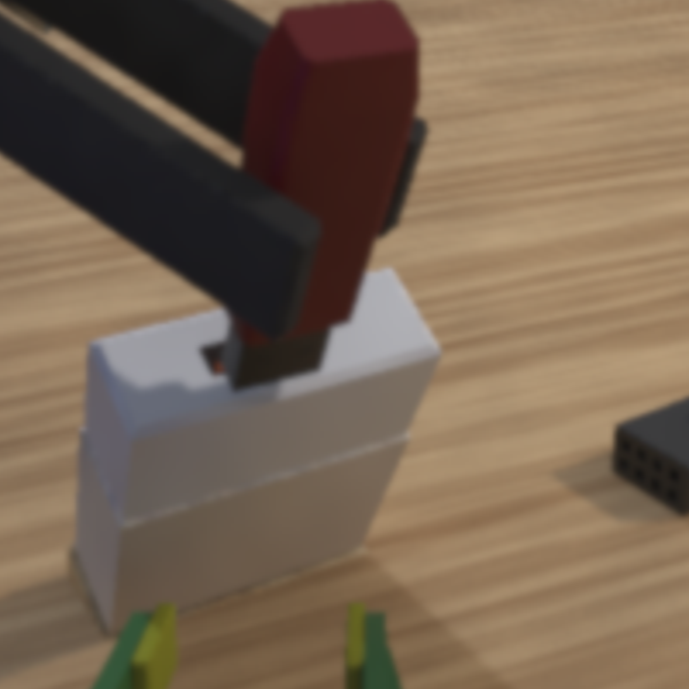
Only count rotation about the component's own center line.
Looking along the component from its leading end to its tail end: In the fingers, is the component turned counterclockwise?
Yes
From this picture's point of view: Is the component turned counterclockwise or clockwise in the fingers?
Clockwise
